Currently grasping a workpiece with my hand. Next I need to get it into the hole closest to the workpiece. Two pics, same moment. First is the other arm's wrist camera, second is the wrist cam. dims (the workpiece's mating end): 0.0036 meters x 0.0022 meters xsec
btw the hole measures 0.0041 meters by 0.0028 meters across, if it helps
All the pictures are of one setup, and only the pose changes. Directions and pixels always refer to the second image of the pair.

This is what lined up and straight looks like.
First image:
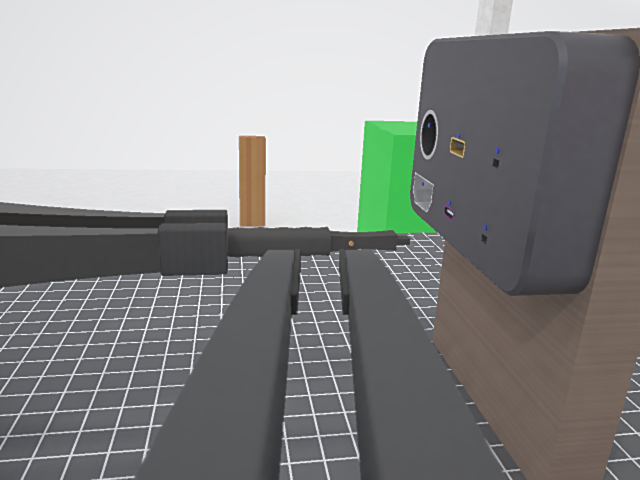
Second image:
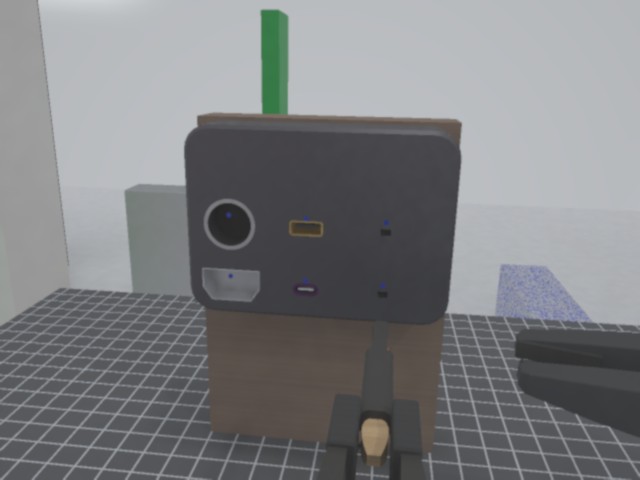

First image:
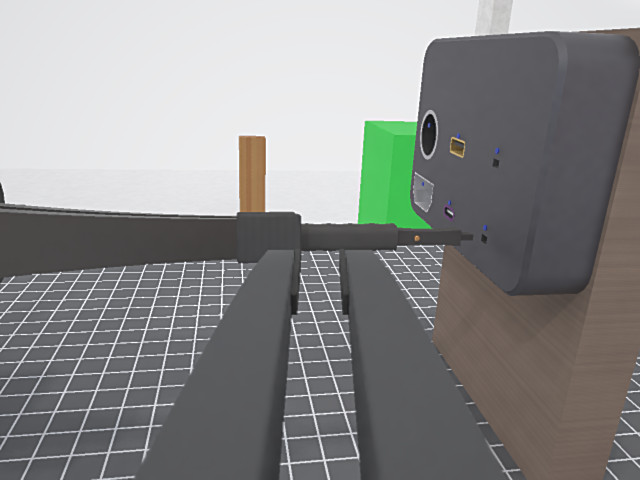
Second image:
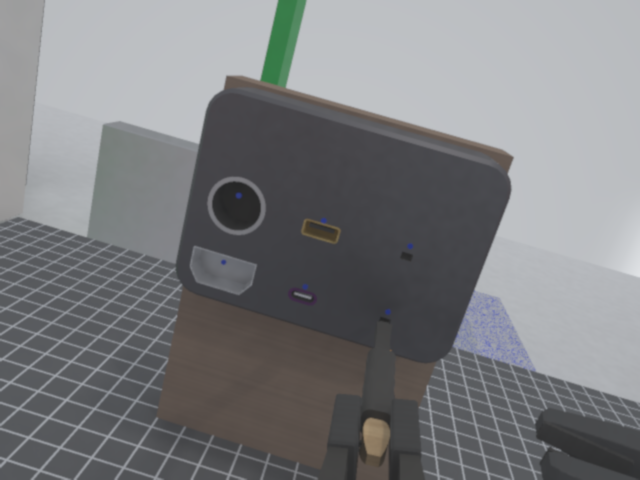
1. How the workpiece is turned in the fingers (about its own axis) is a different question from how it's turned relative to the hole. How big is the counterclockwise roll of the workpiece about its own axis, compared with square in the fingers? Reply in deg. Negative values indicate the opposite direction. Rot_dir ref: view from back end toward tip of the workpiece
-8
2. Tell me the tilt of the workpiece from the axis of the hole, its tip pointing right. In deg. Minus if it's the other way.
+1
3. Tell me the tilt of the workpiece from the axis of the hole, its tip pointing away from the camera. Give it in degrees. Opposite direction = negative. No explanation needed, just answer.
0
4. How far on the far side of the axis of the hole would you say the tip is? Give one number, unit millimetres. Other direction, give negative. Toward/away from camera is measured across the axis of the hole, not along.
-1.0
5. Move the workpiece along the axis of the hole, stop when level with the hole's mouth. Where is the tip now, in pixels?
[383, 319]
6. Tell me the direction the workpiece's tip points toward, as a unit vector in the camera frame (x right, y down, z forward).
[0.15, -0.27, 0.95]

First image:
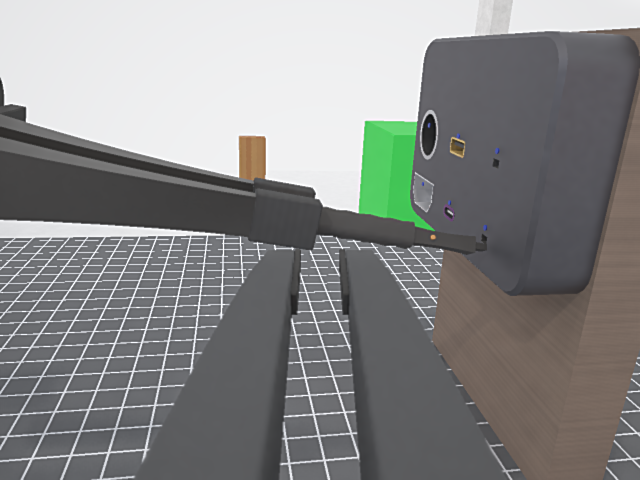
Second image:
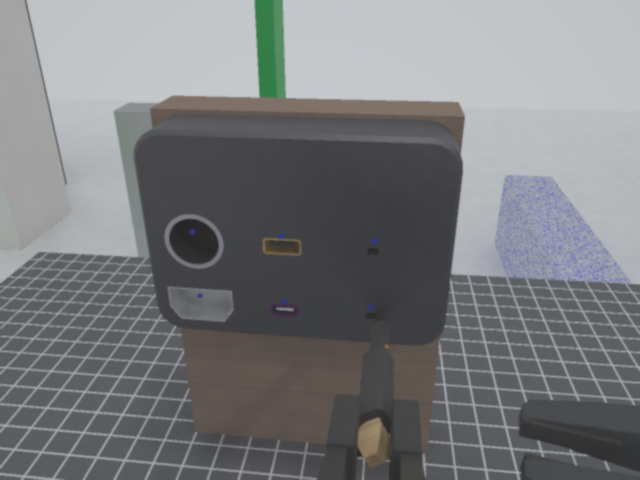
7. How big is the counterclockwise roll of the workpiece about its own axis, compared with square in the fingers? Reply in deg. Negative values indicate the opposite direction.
+29
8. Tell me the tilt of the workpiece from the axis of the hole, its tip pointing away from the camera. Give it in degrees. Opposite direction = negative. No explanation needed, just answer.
+10
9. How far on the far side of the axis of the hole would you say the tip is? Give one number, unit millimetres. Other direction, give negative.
+1.9
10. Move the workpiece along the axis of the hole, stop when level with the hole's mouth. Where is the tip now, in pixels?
[380, 321]
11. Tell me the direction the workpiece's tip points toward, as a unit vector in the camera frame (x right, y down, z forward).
[0.13, -0.28, 0.95]

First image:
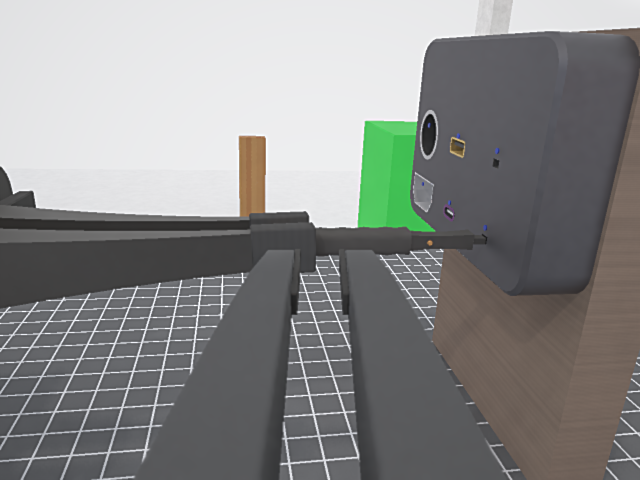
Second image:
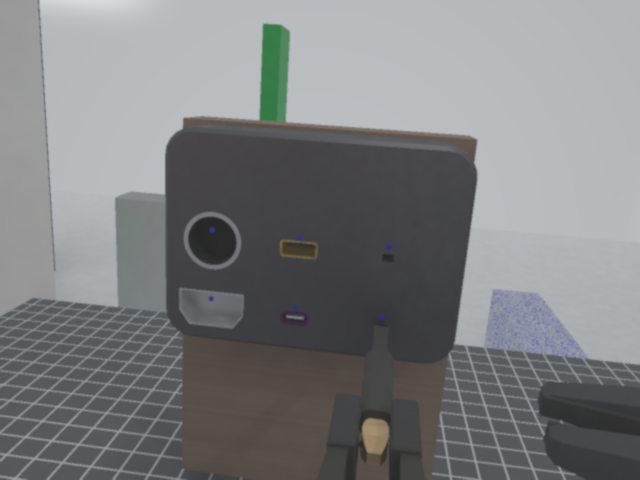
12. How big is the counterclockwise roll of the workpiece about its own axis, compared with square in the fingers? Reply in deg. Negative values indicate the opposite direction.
-2
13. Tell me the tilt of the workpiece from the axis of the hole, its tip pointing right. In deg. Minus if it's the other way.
0
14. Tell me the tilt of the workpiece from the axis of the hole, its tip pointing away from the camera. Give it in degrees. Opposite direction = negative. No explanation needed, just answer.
0
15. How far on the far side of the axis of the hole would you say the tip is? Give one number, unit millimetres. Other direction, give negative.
+0.2
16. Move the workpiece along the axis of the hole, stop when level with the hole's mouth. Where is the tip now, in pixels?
[380, 328]
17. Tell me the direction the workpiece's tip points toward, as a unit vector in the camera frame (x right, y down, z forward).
[0.13, -0.24, 0.96]

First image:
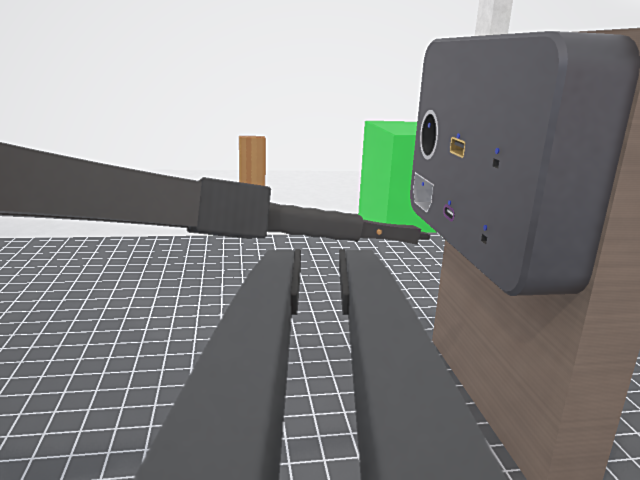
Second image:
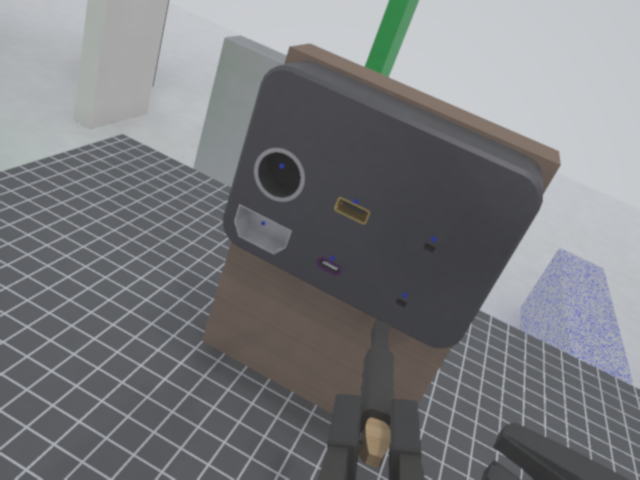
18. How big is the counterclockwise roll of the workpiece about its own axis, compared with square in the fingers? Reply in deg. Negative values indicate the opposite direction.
-16
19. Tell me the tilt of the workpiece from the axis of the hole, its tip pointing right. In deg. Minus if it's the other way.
-10
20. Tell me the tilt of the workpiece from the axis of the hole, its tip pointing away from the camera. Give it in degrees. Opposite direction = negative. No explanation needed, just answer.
+10
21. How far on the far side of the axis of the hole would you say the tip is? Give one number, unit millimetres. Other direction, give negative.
-0.1
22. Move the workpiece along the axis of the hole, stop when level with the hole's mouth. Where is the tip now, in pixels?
[393, 298]
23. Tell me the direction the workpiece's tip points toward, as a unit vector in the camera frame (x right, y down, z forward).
[0.13, -0.28, 0.95]
